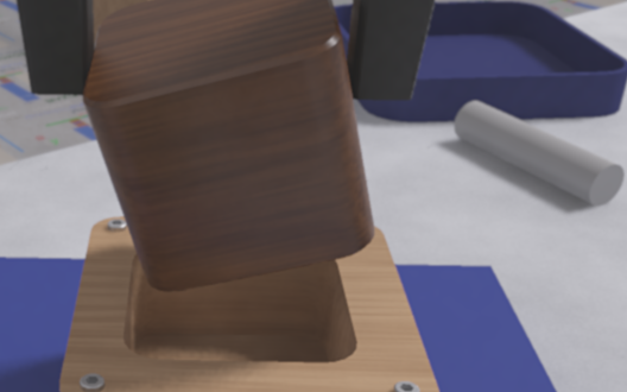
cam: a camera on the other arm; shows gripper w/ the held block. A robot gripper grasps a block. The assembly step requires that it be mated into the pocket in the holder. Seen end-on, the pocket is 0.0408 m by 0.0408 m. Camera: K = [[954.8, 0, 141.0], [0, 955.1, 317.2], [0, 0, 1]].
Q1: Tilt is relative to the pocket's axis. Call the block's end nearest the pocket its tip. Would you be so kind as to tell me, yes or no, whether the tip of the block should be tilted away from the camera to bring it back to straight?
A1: No
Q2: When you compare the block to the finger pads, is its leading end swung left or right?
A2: Right
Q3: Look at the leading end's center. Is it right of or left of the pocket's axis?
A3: Right
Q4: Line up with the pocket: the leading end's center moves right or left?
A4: Left
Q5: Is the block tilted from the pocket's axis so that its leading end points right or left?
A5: Right
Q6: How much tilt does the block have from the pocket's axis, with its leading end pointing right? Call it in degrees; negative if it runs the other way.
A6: 15
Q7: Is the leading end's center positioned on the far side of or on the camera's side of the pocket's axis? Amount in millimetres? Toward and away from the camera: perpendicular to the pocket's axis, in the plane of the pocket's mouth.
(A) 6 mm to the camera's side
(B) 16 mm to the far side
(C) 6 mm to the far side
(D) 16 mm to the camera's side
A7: C
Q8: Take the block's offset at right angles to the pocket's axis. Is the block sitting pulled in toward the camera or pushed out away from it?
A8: Pushed out away from the camera, 6 mm.
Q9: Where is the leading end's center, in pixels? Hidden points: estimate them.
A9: [255, 213]
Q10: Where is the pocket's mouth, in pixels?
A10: [236, 298]
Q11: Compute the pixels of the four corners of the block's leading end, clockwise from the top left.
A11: [158, 183], [348, 139], [375, 251], [149, 297]
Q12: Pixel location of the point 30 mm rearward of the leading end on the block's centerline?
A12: [216, 63]
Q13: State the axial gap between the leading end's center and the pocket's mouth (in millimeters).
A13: 15 mm
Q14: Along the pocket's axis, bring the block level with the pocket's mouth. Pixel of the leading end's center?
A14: [250, 283]
